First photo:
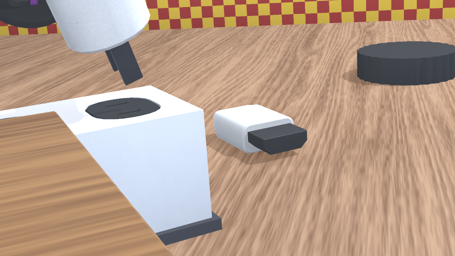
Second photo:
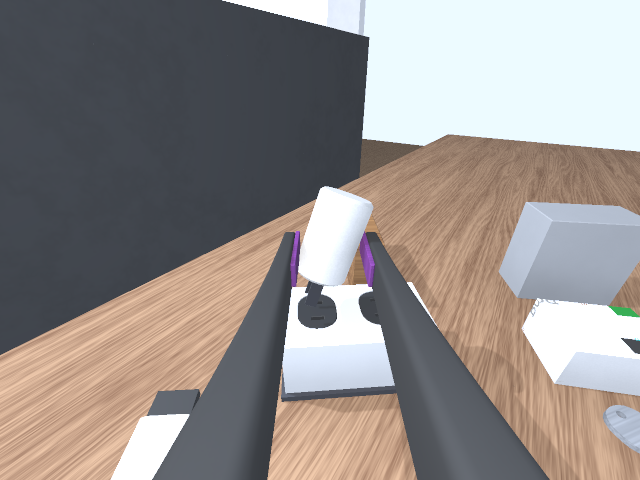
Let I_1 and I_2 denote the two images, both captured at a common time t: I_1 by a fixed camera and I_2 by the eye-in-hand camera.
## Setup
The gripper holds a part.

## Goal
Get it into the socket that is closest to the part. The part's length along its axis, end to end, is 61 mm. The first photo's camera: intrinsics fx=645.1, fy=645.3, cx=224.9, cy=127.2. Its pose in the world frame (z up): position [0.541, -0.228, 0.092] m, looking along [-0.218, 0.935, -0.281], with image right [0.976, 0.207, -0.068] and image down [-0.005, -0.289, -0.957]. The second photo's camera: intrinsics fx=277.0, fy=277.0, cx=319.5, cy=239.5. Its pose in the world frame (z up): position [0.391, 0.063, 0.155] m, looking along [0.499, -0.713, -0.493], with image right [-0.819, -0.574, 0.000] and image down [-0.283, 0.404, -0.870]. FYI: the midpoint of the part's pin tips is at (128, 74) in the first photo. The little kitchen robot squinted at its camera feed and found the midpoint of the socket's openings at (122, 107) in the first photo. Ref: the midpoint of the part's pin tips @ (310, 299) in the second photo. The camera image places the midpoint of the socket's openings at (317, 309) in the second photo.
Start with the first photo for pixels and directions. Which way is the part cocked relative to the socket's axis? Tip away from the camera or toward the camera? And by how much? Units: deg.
Away, 16 degrees
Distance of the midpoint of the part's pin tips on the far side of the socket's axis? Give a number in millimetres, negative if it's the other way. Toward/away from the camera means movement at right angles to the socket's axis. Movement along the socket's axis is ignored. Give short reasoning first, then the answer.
The first photo: tip at (128, 74), socket at (122, 107)
The second photo: tip at (310, 299), socket at (317, 309)
Let g be the gap along the axis, d the offset away from the first photo's camera, and s the offset to the right in the first photo
s ≈ 3.2 mm
In the first photo it looks 10.8 mm out along the axis: 0.97 g + 0.24 d = 10.8
In the second photo it looks 5.5 mm out along the axis: 0.72 g - 0.67 d + 0.17 s = 5.5
Solving: g = 10.2 mm, d = 3.6 mm
Answer: 3.6
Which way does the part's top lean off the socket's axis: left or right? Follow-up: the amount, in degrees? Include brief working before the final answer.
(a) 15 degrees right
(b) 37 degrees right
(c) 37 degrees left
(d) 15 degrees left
Tip at (128, 74)
20 mm back along its center line: (105, 21)
If it were straight, that would be at (121, 13)
The difference has a component of 16.6 px left
At about 3.17 px/mm, that's 16.6 / 3.17 = 5.2 mm
Its top leans asin(5.2 / 20) = 15° that way, so its tip points right
Answer: d
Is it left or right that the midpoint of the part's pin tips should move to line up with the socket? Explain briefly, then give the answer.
Tip at (128, 74), socket at (122, 107)
Gap along the axis ≈ 10.3 mm
Pushed straight in, it lands at (131, 104)
Its miss has a component of 9.6 px right
Scale that way ≈ 3.03 px/mm
Offset = 9.6 / 3.03 = 3.2 mm
Answer: Left
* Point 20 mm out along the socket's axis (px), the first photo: (115, 47)
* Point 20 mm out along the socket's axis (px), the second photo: (317, 282)
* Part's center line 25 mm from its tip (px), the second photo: (324, 259)
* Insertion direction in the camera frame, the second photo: [0.00, 0.87, 0.49]
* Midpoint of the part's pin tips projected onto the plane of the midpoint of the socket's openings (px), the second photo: (310, 313)
